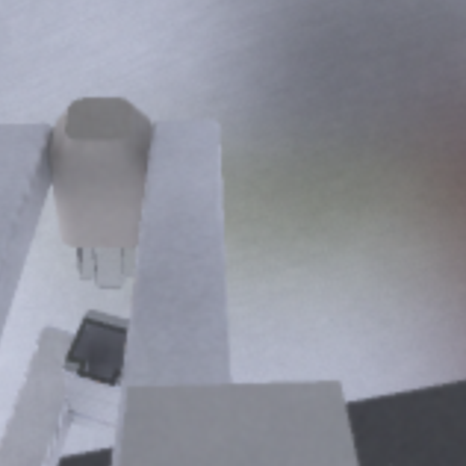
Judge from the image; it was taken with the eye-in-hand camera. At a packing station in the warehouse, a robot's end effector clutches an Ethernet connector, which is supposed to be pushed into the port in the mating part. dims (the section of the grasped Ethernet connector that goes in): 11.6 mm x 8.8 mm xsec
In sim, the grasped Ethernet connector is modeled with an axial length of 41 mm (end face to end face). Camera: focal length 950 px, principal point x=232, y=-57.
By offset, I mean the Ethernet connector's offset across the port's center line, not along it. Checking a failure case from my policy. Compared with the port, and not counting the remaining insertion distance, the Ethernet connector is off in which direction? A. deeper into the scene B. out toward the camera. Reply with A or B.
A
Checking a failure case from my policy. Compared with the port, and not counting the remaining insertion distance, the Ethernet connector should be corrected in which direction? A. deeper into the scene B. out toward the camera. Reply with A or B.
B
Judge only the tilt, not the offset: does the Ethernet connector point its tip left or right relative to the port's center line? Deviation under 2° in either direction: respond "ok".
ok
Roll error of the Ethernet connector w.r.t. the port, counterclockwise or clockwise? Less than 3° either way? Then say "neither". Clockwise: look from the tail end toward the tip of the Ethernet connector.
Counterclockwise
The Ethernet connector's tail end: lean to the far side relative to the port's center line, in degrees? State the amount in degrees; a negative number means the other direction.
0
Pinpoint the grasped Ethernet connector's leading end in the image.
x=112, y=262
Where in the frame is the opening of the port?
x=108, y=347
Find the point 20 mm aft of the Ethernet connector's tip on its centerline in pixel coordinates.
x=106, y=198
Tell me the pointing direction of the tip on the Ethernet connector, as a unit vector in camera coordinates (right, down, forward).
[-0.03, 0.78, 0.63]
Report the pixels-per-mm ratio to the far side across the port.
4.7
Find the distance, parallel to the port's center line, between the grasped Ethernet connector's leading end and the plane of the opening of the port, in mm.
23.8 mm
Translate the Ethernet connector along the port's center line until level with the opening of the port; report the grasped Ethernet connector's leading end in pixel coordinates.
x=120, y=328
